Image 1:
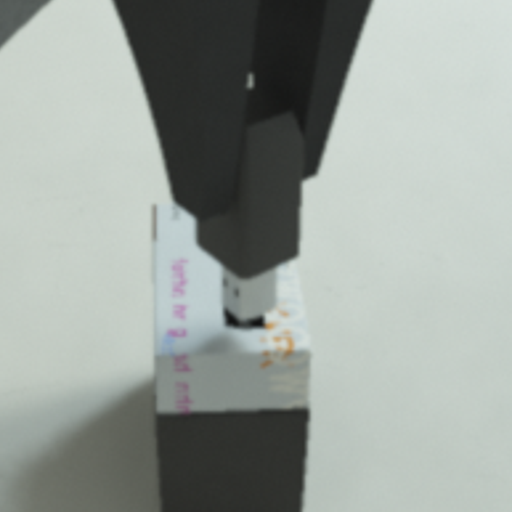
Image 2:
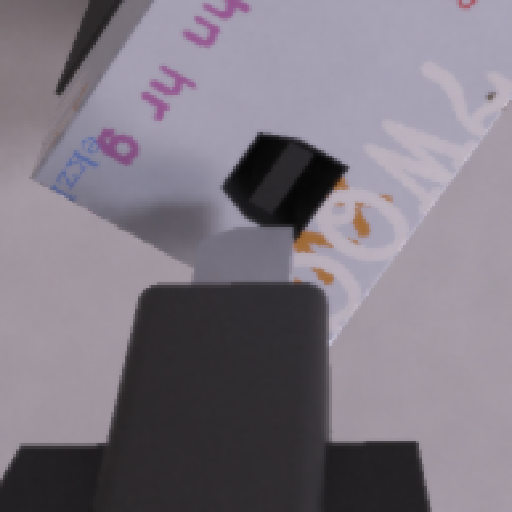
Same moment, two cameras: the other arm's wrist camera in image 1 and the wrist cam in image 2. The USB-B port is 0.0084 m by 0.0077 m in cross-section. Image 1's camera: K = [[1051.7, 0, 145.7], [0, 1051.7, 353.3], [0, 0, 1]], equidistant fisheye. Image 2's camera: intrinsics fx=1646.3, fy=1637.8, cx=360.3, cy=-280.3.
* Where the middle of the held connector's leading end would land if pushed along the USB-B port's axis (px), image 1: [246, 331]
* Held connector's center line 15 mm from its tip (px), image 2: [232, 397]
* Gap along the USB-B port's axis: 6.0 mm
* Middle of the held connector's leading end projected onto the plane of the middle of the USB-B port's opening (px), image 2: [252, 227]
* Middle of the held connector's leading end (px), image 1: [247, 305]
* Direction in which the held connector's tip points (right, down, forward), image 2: [0.00, -0.26, 0.97]
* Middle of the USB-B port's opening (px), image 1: [244, 315]
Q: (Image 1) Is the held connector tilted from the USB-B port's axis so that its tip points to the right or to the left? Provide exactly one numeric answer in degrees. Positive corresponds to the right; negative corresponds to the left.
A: 0
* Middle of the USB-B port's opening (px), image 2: [280, 183]
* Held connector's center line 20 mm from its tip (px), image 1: [247, 212]
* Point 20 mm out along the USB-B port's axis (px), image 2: [267, 336]
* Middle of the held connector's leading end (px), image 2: [247, 271]
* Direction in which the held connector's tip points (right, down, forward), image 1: [0.05, 0.76, 0.65]
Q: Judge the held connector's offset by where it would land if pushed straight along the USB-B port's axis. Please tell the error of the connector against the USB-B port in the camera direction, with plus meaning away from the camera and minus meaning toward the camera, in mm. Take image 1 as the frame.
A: -4.7 mm
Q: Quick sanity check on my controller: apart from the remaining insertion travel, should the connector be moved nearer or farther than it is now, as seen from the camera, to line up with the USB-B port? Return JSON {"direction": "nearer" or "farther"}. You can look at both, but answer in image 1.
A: {"direction": "farther"}
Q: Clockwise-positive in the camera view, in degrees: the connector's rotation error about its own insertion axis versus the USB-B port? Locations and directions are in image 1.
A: -33°
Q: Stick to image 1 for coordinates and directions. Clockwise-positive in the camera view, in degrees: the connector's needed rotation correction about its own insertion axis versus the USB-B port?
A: 33°
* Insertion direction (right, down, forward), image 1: [0.05, 0.76, 0.65]
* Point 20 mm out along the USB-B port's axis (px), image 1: [244, 226]
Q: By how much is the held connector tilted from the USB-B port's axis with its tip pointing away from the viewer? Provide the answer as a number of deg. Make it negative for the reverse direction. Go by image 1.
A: 0
